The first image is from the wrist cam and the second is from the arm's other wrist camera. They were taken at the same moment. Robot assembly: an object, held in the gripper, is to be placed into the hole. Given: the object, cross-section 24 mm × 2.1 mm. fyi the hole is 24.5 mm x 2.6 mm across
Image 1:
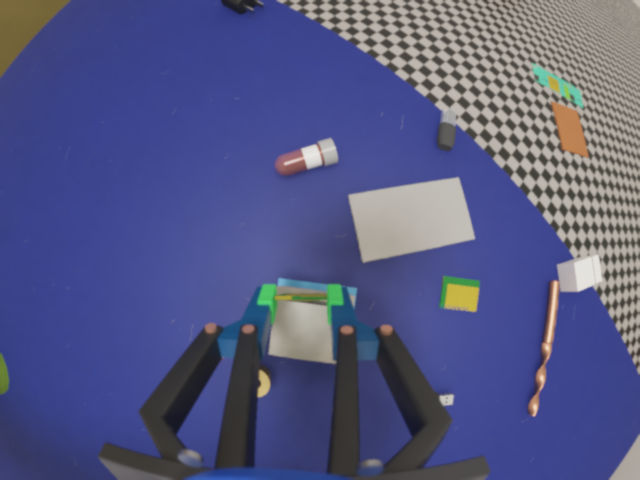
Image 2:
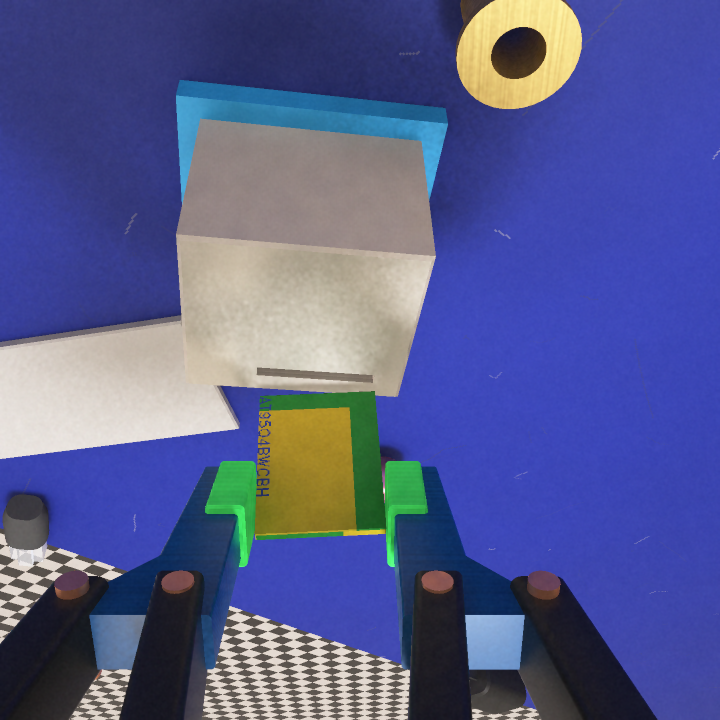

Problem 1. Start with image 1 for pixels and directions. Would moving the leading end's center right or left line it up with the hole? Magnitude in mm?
right, 0.3 mm
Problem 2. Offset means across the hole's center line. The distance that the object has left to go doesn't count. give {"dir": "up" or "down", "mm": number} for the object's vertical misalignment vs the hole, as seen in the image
{"dir": "up", "mm": 3.5}
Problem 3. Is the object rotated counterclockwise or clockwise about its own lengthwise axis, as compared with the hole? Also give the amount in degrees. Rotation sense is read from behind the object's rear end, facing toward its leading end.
counterclockwise, 7 deg
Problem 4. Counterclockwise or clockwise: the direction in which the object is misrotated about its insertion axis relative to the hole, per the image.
counterclockwise
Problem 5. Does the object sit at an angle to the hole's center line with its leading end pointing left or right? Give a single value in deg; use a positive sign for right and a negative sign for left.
+2
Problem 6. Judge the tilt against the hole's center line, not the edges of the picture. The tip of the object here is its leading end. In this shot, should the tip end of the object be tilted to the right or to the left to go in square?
It should be tilted to the left.
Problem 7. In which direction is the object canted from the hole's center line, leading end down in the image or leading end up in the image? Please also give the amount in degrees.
0 deg
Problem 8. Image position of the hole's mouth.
(307, 301)
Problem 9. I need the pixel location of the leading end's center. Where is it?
(306, 295)
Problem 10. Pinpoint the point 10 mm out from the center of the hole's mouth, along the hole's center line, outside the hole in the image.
(306, 302)
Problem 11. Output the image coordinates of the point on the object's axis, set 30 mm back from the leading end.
(300, 297)
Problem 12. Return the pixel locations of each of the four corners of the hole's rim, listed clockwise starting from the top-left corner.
(286, 296), (328, 301), (327, 306), (285, 300)
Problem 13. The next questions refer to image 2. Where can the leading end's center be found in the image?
(317, 395)
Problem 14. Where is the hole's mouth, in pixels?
(315, 375)
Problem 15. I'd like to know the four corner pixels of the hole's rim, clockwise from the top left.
(257, 367), (374, 375), (372, 382), (256, 375)
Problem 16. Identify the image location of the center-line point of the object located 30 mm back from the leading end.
(320, 524)
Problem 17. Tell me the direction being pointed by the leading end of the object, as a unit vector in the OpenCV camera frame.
[-0.05, -0.76, 0.65]
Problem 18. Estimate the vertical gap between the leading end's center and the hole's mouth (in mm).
2.8 mm
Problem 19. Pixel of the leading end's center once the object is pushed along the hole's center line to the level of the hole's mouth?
(317, 385)
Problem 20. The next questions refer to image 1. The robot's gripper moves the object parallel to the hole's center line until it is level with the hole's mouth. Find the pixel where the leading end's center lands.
(306, 295)
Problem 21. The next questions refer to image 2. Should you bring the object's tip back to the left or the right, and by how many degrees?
The right, 2°
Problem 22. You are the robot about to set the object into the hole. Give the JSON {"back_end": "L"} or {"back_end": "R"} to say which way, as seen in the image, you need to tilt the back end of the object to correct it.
{"back_end": "L"}
